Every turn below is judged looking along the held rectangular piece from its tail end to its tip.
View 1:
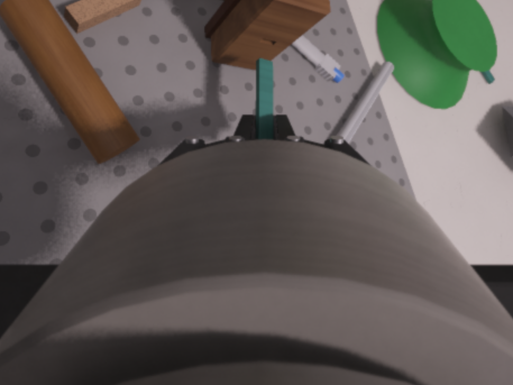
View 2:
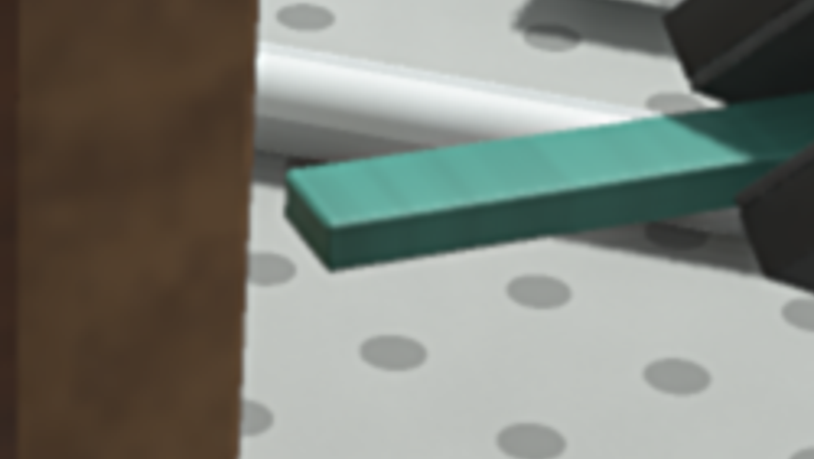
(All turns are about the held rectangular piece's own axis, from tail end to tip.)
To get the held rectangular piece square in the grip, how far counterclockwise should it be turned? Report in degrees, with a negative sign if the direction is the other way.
31
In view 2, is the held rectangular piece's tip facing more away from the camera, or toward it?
Toward
